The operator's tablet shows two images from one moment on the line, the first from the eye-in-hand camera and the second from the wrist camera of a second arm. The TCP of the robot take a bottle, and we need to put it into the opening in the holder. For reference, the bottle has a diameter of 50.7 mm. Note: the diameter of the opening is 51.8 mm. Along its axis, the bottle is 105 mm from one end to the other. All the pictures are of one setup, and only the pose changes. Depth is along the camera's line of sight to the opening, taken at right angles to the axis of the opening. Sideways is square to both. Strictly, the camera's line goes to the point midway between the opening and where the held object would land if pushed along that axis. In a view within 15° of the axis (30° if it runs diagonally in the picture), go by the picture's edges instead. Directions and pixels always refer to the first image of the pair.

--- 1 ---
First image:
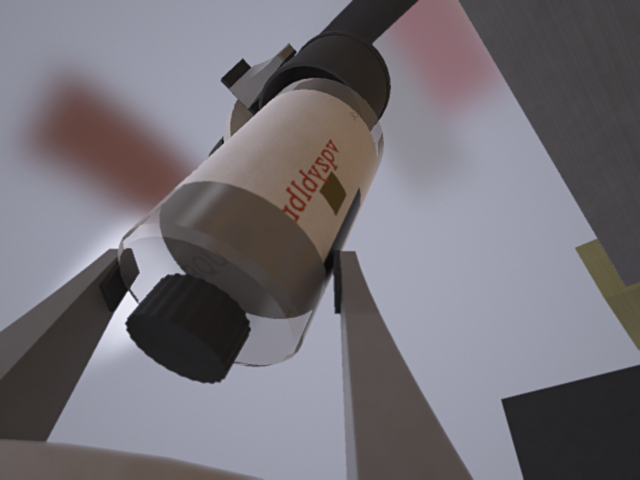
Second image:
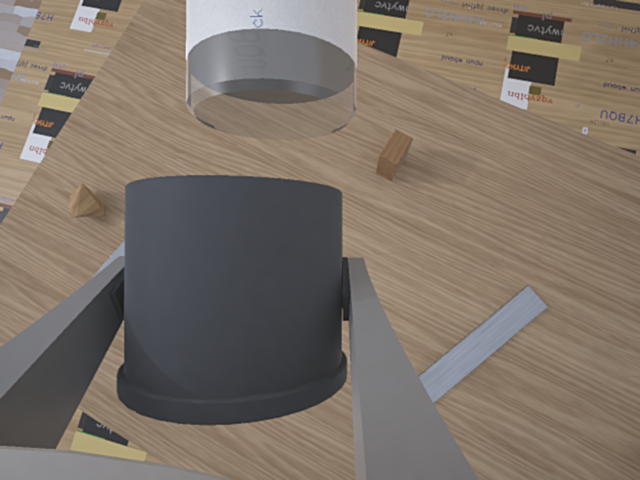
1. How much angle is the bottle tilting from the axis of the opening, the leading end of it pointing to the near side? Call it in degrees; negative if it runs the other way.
0

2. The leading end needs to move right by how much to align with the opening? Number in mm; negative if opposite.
-9.2

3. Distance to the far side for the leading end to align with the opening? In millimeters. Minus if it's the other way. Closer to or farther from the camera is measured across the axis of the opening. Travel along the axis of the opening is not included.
13.2

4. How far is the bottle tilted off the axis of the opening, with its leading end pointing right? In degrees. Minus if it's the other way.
0

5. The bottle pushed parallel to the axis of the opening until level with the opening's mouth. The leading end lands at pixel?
(341, 115)

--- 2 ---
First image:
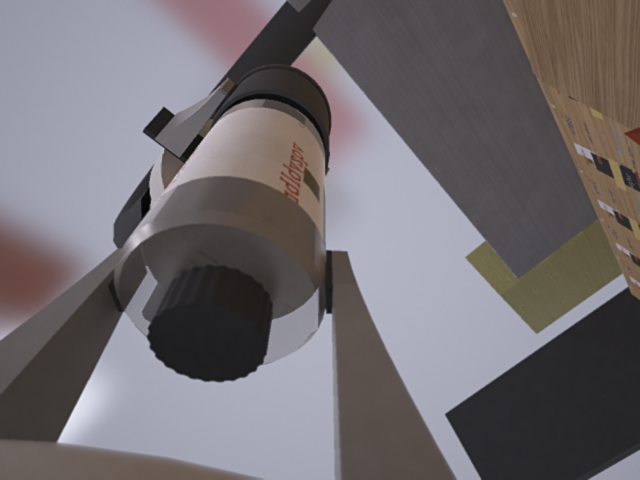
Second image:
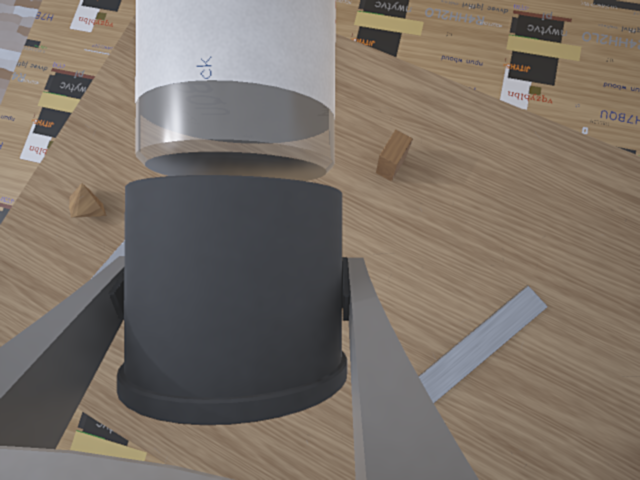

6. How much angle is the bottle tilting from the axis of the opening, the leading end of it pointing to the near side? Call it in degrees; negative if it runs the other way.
0

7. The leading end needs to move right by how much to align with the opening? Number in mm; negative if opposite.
0.0

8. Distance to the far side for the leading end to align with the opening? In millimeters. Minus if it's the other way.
0.0

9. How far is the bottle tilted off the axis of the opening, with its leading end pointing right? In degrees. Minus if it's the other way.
0

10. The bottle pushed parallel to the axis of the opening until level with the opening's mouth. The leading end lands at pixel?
(269, 152)

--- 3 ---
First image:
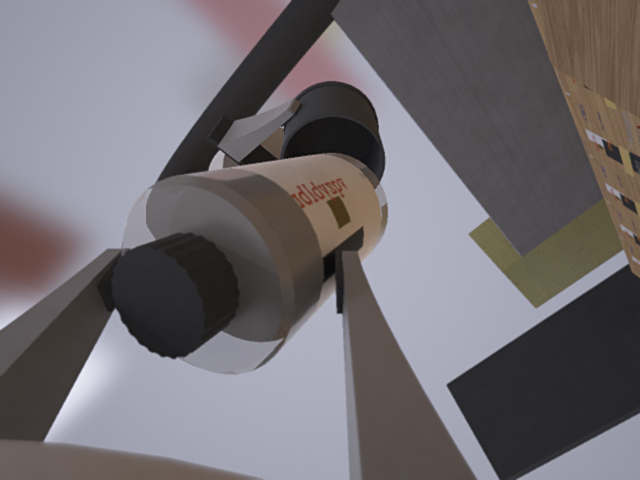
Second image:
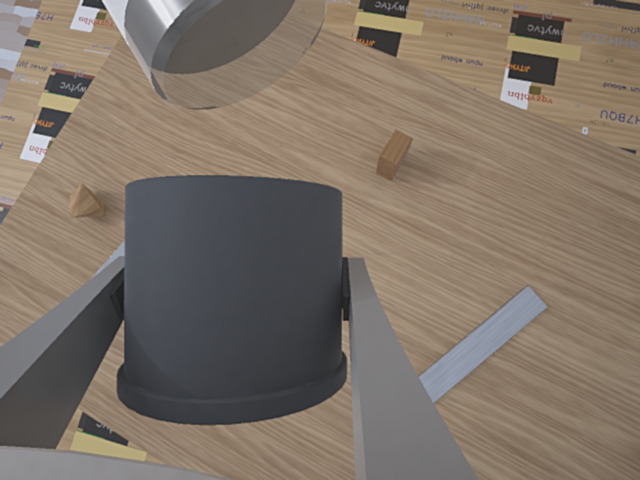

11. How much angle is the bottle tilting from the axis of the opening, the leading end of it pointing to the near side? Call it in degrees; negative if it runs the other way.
-23

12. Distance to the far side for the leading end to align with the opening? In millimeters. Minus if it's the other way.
-3.8

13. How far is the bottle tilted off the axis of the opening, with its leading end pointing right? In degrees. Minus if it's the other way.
21

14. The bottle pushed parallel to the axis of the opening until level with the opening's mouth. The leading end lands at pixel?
(332, 172)

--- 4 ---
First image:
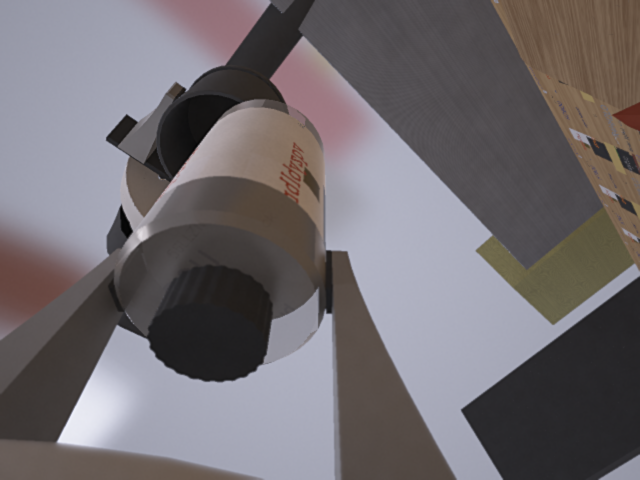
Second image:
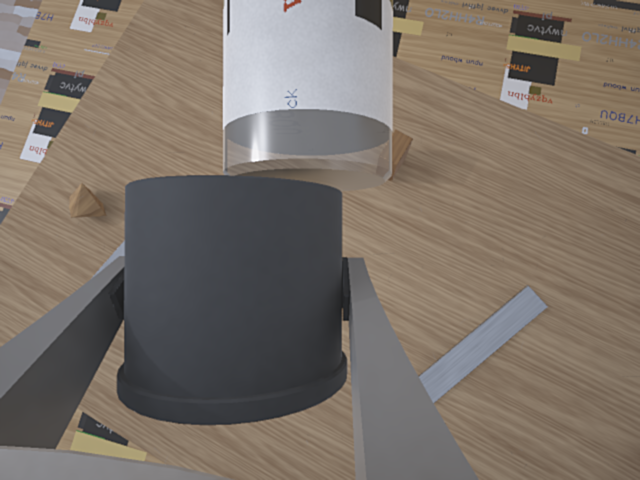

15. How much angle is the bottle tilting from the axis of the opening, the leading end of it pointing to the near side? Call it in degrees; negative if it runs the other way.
0

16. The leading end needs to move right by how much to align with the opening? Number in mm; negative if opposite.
-20.0

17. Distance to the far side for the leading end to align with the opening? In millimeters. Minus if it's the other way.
11.5

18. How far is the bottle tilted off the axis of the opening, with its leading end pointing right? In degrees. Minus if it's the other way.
0

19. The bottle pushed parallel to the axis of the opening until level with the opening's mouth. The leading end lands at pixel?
(268, 153)
